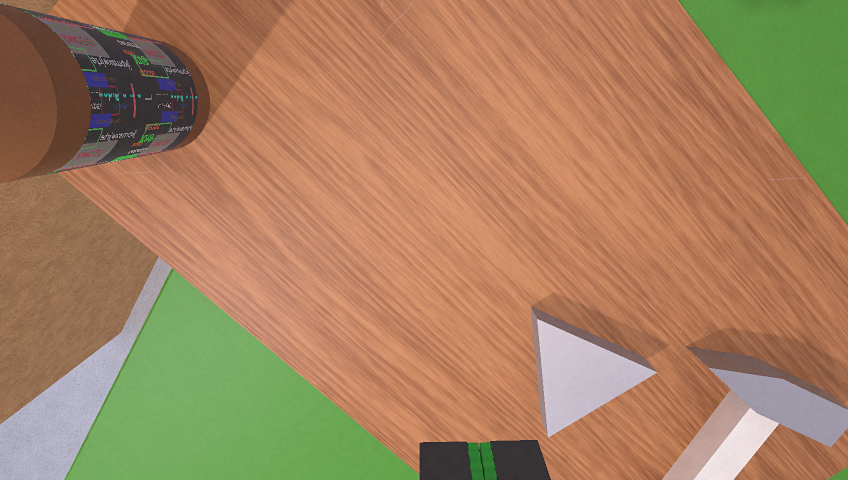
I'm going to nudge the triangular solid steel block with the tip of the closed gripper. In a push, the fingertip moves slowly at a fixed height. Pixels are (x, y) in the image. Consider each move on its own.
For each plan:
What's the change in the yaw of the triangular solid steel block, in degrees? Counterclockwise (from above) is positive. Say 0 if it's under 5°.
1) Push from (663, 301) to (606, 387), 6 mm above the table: -47
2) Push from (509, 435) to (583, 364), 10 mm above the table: 21
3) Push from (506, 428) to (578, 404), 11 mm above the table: 39
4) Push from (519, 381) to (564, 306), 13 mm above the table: -28
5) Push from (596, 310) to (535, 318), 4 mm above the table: 19
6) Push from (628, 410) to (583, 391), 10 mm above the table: -20
